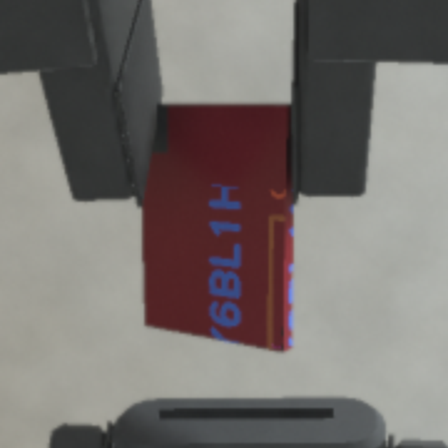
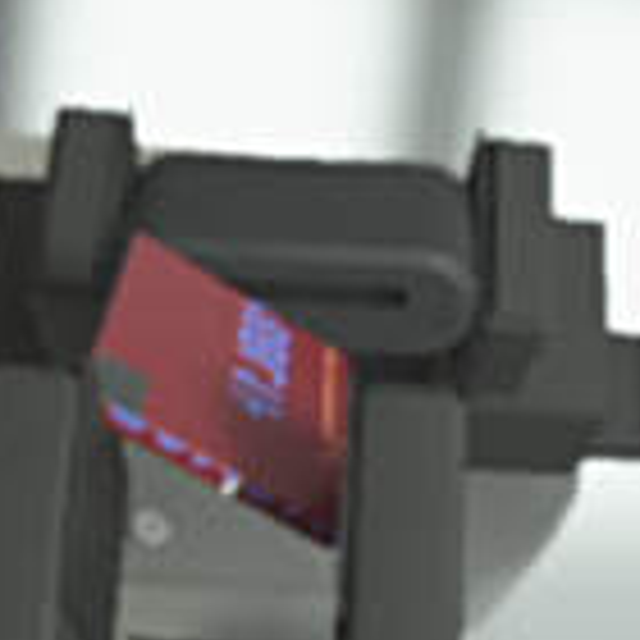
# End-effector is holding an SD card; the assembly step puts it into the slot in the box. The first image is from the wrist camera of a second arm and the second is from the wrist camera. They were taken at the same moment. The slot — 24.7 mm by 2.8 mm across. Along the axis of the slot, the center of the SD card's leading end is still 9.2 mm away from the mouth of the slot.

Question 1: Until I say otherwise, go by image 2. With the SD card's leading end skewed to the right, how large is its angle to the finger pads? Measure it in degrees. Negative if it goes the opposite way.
-1.1

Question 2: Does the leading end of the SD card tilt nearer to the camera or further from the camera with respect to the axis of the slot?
further

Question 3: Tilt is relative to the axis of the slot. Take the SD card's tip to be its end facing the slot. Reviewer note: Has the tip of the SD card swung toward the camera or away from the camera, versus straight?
The tip has swung 12.7° away from the camera.

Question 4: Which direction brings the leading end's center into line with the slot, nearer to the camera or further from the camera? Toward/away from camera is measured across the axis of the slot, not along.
further

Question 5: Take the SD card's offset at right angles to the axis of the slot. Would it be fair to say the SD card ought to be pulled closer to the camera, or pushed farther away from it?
pushed

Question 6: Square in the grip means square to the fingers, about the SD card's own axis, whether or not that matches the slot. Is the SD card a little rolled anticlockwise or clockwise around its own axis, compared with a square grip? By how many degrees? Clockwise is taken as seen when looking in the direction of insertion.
31.4° clockwise

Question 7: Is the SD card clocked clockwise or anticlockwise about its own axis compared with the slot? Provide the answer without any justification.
clockwise

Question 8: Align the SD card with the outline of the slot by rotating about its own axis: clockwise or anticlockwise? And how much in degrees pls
31.6° anticlockwise
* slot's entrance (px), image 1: (244, 413)
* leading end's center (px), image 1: (214, 337)
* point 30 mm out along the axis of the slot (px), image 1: (236, 208)
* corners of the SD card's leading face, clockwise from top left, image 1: (144, 326), (153, 323), (291, 349), (283, 353)
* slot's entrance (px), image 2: (286, 292)
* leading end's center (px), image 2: (238, 304)
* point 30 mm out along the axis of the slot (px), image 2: (265, 495)
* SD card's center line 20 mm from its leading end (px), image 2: (221, 401)
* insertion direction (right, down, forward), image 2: [-0.04, -0.61, 0.79]
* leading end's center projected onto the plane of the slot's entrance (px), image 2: (246, 249)
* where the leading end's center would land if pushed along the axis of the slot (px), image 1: (218, 393)

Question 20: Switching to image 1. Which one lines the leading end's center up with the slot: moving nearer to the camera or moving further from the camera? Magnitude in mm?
5.6 mm nearer
